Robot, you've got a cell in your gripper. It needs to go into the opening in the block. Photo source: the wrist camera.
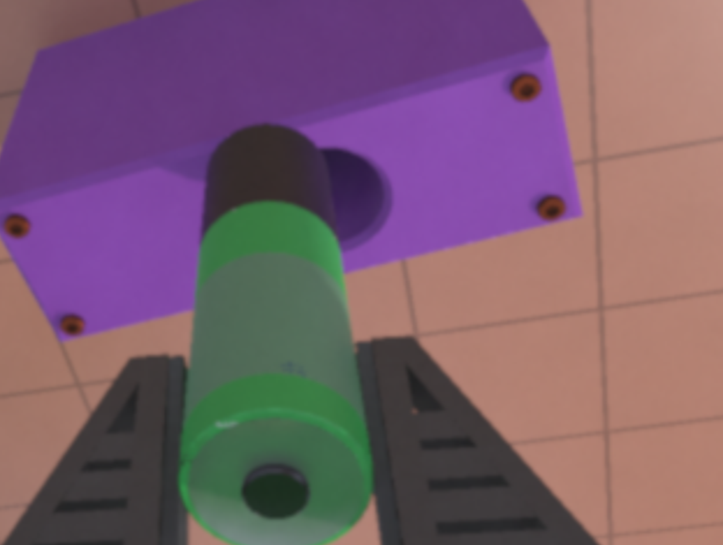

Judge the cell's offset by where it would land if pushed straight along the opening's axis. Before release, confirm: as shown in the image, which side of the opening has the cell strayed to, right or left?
Left

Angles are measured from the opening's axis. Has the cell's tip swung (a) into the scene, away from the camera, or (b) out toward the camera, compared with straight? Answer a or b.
a

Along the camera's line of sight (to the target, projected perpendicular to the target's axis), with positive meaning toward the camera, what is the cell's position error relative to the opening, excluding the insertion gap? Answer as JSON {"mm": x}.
{"mm": 11.8}

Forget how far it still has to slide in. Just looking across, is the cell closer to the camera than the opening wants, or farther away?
closer
